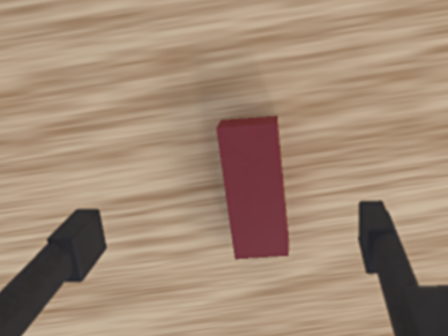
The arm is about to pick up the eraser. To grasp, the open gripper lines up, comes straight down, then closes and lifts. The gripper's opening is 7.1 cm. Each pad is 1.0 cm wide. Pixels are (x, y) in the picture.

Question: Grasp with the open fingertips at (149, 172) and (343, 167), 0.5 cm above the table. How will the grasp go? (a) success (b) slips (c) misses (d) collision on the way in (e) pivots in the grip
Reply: a
